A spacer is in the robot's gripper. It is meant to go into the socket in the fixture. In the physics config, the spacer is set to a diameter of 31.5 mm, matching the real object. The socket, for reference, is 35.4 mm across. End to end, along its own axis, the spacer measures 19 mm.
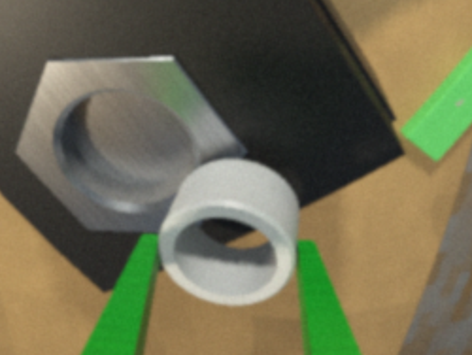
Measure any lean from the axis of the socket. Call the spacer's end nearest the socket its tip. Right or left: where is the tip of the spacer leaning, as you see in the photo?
right
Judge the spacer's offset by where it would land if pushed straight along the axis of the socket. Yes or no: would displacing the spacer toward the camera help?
Yes
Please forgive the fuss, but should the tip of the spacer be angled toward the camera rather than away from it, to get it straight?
Yes
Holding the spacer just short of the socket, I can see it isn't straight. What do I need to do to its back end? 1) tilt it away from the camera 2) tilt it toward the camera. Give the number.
1
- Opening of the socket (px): (124, 155)
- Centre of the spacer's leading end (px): (237, 212)
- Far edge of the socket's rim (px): (119, 205)
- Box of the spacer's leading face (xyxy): [177, 159, 298, 259]
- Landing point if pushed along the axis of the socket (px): (237, 199)
